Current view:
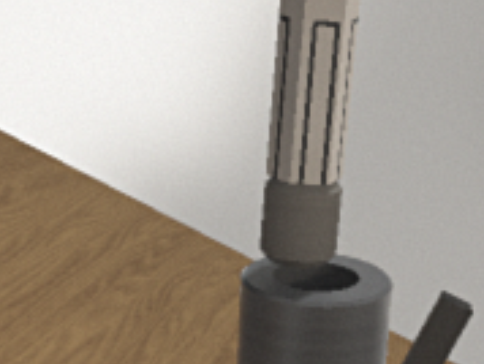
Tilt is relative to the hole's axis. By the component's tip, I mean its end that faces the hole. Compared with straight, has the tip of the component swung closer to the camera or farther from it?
closer
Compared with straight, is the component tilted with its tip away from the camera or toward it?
It's tilted with its tip toward the camera.
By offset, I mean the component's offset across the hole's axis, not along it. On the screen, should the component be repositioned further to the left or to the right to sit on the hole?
It should be repositioned further to the right.
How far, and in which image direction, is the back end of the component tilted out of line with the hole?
2° to the right
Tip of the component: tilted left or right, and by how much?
Left by 2°
